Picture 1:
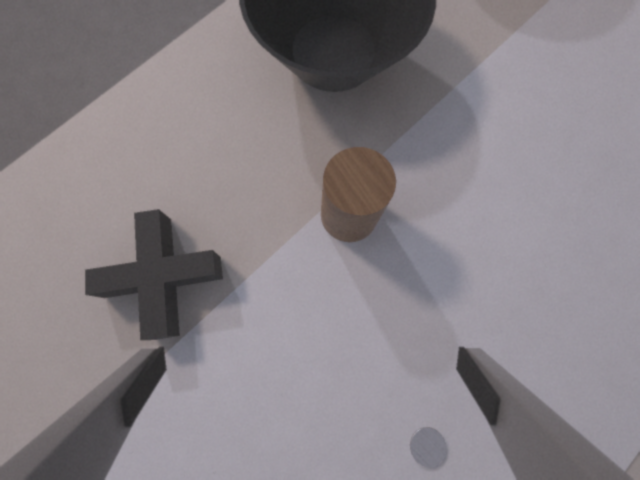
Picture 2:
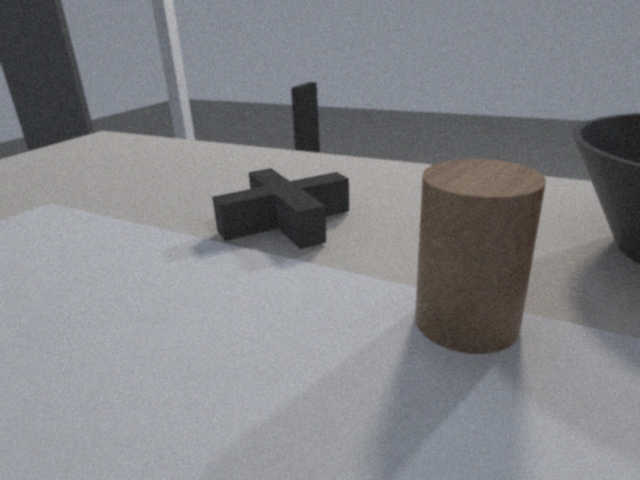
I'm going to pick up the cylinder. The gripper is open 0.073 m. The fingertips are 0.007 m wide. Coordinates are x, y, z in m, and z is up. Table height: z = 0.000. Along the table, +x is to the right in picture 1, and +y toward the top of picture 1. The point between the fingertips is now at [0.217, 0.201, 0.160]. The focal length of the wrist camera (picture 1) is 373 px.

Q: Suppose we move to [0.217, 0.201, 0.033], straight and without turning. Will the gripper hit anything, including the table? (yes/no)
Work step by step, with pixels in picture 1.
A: Path of the gripper's tip: [312, 357] to [312, 344]
Height above the table: 0.160 m to 0.033 m
Nothing is in the way.
Answer: no

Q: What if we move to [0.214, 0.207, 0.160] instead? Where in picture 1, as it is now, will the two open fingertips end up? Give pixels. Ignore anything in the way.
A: [157, 335] and [445, 335]

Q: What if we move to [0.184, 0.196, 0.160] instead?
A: [30, 380] and [329, 380]

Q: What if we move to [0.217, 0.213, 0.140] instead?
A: [194, 315] and [429, 315]

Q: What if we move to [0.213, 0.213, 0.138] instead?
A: [184, 316] and [414, 316]

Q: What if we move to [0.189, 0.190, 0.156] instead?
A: [55, 406] and [346, 405]

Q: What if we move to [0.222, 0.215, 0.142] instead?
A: [209, 308] and [446, 308]

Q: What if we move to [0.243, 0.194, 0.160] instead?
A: [271, 390] and [565, 389]
